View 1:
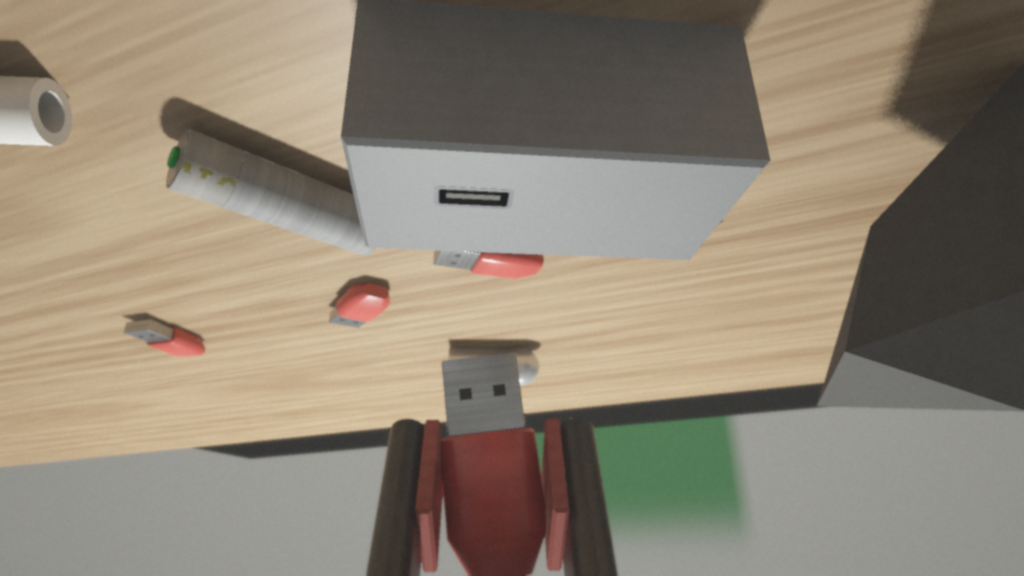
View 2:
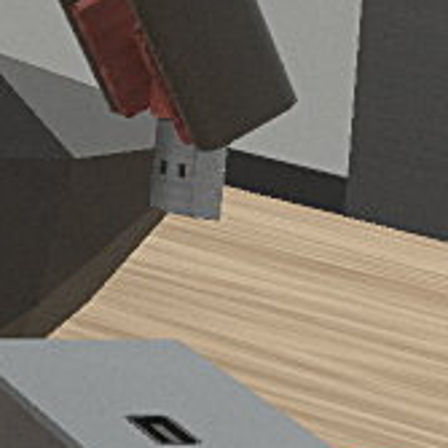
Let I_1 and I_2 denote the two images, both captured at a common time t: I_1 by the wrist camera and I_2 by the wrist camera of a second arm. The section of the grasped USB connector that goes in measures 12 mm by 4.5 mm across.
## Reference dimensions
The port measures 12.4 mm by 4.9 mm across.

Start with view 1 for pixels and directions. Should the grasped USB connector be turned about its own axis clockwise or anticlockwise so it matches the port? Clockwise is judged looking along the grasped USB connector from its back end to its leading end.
clockwise
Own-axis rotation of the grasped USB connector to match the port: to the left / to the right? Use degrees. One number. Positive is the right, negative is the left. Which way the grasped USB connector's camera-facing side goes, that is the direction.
+5
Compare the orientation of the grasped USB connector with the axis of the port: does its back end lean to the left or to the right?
right
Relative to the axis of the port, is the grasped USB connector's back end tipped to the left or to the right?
right
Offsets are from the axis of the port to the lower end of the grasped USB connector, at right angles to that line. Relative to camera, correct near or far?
Near
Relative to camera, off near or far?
Far
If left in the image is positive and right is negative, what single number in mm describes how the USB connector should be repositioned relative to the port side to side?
+1.3 mm
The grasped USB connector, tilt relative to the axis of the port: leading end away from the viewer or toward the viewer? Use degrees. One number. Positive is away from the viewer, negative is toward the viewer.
-5
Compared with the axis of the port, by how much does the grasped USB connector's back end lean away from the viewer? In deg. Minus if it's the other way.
+5
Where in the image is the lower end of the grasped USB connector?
[478, 359]
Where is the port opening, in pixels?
[473, 197]
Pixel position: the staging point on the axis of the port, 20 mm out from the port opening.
[472, 301]
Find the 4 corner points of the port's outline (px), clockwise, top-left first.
[438, 188], [509, 192], [507, 206], [438, 203]
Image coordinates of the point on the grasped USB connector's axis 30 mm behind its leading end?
[500, 559]
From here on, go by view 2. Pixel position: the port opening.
[162, 429]
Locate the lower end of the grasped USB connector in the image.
[184, 214]
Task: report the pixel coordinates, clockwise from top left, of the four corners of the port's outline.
[129, 417], [163, 416], [197, 442], [162, 443]
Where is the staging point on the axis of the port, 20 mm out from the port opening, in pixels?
[170, 285]
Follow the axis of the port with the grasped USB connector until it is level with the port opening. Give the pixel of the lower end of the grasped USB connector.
[173, 426]
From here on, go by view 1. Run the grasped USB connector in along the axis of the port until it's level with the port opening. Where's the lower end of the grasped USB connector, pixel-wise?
[480, 204]
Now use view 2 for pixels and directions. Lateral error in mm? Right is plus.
1.4 mm
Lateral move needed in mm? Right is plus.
-1.4 mm
